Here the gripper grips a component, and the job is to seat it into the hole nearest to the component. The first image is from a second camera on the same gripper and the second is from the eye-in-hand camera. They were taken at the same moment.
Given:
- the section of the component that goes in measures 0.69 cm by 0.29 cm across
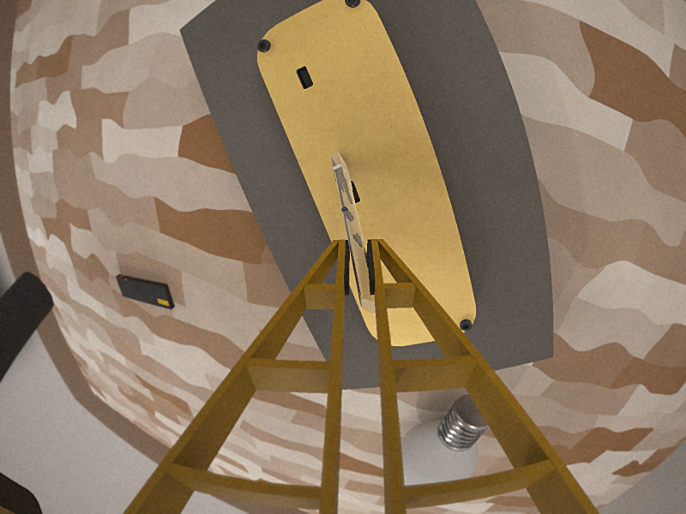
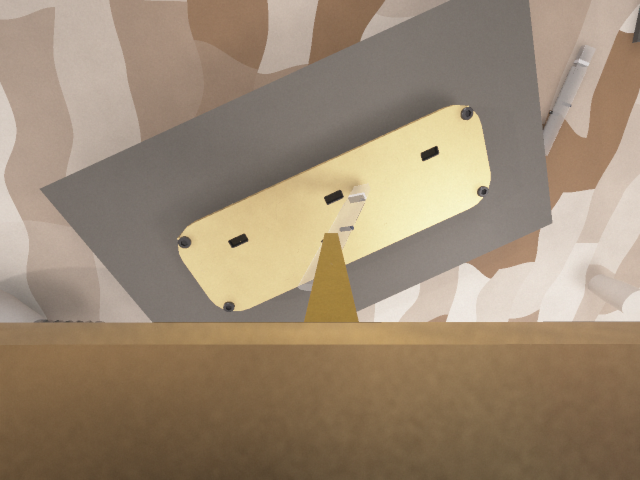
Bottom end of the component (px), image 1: (338, 160)
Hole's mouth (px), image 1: (351, 192)
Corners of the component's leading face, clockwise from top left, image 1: (330, 155), (337, 151), (346, 165), (339, 168)
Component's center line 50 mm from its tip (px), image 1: (366, 289)
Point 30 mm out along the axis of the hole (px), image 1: (324, 218)
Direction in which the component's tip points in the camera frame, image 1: [-0.13, -0.81, 0.56]
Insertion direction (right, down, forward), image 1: [0.28, -0.41, 0.87]
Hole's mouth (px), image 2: (333, 197)
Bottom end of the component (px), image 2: (362, 187)
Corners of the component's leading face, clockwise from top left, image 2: (353, 186), (368, 183), (371, 189), (356, 192)
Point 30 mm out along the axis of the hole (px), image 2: (349, 218)
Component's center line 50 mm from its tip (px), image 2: (316, 276)
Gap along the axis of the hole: 2.2 mm
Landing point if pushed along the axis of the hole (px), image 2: (361, 186)
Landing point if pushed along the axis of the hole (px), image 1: (340, 159)
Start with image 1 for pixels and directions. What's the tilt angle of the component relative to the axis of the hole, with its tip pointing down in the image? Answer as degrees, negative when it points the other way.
-29
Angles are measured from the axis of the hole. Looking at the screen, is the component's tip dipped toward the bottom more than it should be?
No
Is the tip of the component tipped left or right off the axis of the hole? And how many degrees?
Left, 21°
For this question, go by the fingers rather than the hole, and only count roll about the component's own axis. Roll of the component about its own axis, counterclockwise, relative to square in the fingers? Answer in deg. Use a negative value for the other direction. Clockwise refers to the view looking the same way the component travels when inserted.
23
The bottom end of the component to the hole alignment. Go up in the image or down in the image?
Down
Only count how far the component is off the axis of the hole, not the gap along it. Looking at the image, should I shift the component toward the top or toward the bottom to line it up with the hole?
Shift it toward the bottom of the image.
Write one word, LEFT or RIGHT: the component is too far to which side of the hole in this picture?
LEFT
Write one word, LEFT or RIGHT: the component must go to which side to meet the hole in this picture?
RIGHT
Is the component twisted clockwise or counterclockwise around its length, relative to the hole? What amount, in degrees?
Counterclockwise, 2°
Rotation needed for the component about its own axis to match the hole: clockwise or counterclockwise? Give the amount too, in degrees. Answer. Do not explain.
Clockwise, 2°
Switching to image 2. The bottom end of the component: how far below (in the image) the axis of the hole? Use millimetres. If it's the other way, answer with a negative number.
-4.2
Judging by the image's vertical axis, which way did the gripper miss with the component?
Up
